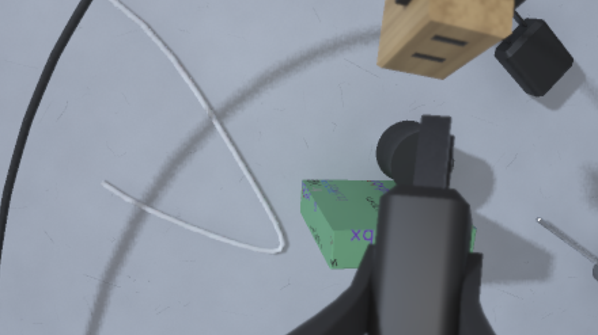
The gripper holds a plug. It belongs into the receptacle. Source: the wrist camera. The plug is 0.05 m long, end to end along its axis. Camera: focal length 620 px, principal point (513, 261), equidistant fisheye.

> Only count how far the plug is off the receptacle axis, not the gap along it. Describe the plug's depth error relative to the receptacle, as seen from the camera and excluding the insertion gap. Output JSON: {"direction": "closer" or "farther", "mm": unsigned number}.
{"direction": "closer", "mm": 4.6}

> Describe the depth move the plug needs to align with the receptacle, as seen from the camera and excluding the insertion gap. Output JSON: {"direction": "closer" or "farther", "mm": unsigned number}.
{"direction": "farther", "mm": 4.6}

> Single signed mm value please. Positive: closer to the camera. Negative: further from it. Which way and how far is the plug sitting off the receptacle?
4.6

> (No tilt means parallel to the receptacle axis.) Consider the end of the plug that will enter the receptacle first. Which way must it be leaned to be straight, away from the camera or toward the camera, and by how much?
Toward the camera, 4°

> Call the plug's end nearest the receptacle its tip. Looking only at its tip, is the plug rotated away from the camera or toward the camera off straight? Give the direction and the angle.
Away from the camera, 4°

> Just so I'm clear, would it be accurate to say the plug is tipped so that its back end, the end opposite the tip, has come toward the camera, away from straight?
Yes

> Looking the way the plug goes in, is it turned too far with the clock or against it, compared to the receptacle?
Against it

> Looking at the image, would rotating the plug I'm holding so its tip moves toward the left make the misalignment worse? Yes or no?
No

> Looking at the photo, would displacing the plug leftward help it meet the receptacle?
Yes

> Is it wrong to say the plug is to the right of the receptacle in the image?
No

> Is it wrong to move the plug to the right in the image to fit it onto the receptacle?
Yes
